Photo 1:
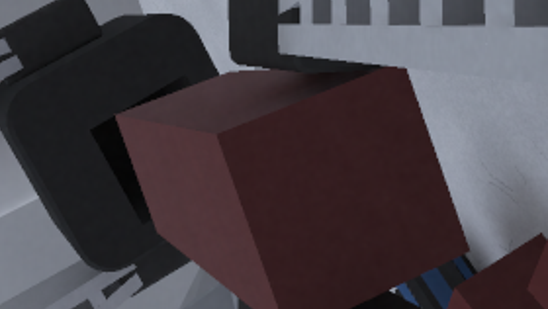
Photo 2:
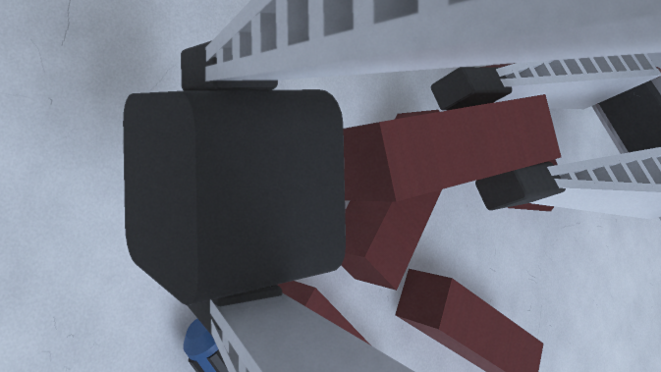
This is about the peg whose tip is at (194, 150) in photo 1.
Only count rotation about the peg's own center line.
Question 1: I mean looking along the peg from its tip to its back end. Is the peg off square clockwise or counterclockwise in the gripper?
clockwise
